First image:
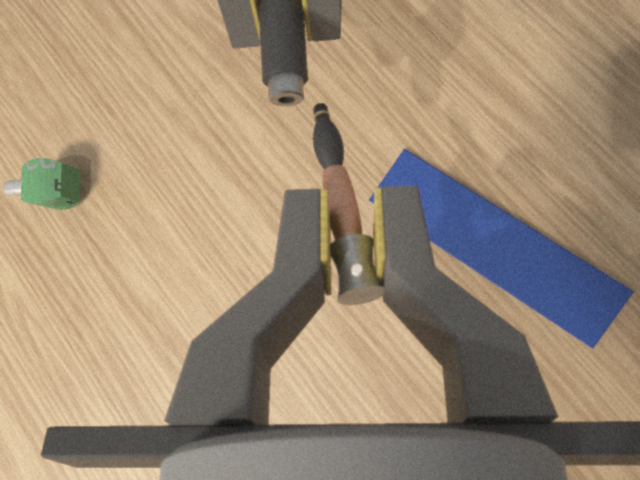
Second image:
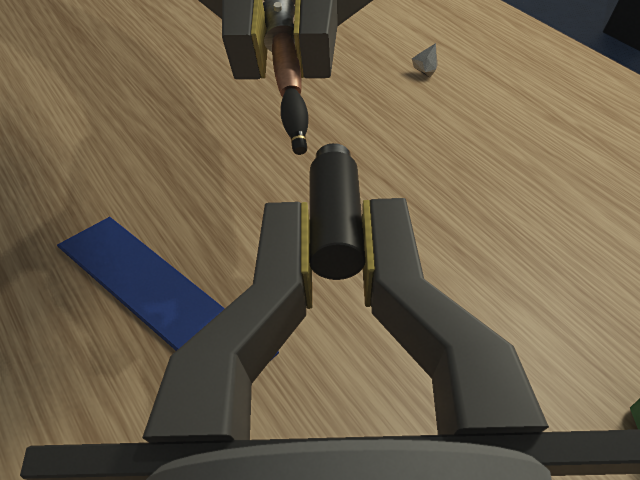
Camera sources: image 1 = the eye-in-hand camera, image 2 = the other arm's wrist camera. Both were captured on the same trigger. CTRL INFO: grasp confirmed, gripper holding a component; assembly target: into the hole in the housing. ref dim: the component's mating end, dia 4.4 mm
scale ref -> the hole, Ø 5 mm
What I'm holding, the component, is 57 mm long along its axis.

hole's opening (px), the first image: (286, 100)
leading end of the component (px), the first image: (319, 107)
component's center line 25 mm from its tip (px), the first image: (336, 181)
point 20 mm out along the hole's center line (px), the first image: (290, 168)
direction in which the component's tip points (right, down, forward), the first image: [-0.17, -0.88, 0.43]
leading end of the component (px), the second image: (300, 150)
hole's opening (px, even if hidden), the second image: (333, 157)
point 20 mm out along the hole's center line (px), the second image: (331, 116)
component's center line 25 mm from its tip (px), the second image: (289, 84)
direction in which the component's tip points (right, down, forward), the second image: [0.15, 0.88, -0.45]
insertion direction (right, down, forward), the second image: [0.01, 0.73, -0.69]
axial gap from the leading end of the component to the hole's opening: 3 mm
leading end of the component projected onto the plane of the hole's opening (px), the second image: (300, 157)
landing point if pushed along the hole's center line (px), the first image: (319, 96)

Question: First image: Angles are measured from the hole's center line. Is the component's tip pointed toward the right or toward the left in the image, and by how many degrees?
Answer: Toward the left, 6°

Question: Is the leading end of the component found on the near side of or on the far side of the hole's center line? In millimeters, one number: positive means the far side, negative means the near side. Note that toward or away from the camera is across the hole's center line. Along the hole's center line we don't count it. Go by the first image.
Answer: -1

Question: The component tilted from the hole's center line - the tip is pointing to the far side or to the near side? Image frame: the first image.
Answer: far side

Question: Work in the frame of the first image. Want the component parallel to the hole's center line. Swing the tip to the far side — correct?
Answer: no

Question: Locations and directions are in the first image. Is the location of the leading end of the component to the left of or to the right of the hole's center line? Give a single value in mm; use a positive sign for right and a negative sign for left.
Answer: 9

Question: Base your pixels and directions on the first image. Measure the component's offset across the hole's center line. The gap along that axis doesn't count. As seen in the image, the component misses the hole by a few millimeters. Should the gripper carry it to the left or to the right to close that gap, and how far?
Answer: To the left, 9 mm
